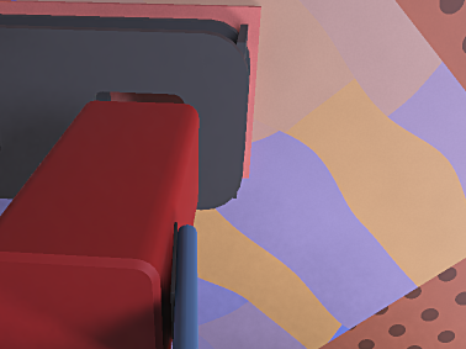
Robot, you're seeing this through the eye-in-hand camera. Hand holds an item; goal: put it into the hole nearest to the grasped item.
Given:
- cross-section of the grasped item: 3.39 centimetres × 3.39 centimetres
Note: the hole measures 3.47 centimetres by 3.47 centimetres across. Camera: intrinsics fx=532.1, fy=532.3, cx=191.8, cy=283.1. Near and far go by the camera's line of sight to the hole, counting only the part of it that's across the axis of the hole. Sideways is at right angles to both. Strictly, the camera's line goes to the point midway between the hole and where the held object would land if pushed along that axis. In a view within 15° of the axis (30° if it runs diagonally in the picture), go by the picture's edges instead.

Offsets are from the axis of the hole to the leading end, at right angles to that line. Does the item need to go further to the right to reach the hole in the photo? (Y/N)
N
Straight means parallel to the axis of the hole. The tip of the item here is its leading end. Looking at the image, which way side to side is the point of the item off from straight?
Left
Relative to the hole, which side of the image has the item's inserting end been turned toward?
Left
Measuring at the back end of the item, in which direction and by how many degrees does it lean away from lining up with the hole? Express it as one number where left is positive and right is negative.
-2°
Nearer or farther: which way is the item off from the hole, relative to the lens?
Nearer
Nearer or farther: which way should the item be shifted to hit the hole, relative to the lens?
Farther
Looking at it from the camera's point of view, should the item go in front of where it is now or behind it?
behind
